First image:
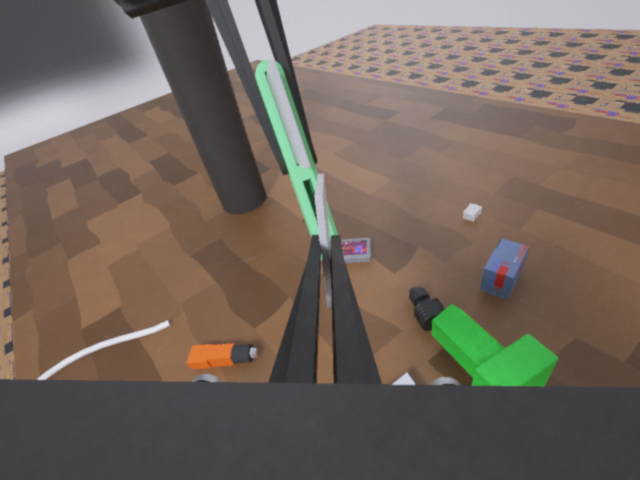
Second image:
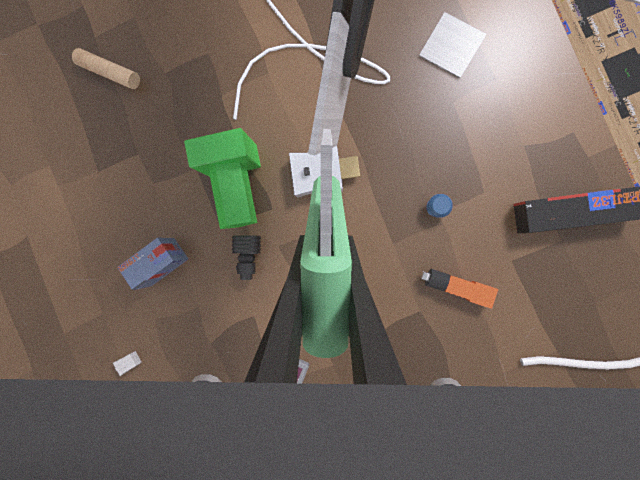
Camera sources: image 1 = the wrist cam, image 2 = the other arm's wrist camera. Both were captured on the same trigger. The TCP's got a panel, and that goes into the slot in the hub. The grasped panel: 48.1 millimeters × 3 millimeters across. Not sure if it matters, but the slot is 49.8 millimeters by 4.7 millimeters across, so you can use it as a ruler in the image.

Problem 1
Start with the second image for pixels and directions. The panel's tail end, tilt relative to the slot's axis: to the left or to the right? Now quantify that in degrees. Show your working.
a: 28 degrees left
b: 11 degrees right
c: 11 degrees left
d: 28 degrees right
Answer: Leading end at (324, 149)
50 mm back along its center line: (347, 28)
If it were straight, that would be at (325, 26)
The difference has a component of 22.6 px to the right
At about 2.41 px/mm, that's 22.6 / 2.41 = 9.4 mm
Its tail end leans asin(9.4 / 50) = 11° that way, so its leading end points to the left
=> b
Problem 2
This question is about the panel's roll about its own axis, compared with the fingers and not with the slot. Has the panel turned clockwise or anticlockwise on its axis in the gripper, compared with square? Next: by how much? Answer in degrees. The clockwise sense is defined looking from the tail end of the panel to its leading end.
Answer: anticlockwise, 6 degrees
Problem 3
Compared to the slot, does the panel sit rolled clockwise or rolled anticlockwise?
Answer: clockwise
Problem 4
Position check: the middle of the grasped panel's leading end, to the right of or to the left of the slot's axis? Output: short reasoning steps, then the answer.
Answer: Leading end at (324, 149), slot at (326, 186)
Gap along the axis ≈ 18.8 mm
Pushed straight in, it lands at (324, 188)
Its miss has a component of 2.2 px to the left
Scale that way ≈ 2.02 px/mm
Offset = 2.2 / 2.02 = 1.1 mm
=> left
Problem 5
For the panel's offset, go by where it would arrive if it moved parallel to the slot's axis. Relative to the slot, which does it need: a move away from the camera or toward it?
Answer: away
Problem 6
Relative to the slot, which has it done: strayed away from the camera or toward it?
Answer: toward
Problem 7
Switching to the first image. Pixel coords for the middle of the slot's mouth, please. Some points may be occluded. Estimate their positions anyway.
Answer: (320, 220)
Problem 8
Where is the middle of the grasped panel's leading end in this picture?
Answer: (325, 219)
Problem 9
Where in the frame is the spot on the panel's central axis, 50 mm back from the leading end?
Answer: (325, 254)
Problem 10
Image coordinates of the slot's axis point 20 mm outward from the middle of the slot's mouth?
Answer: (326, 228)
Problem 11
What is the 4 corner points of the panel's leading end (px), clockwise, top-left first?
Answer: (317, 174), (323, 173), (332, 260), (327, 261)
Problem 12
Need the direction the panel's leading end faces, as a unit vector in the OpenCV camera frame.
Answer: [0.02, -0.34, 0.94]
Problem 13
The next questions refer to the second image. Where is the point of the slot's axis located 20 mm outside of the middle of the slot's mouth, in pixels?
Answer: (326, 145)
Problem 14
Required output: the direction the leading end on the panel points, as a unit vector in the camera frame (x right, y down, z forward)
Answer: [-0.19, 0.91, 0.37]
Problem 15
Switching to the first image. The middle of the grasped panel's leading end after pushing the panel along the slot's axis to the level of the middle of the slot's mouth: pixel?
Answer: (319, 212)
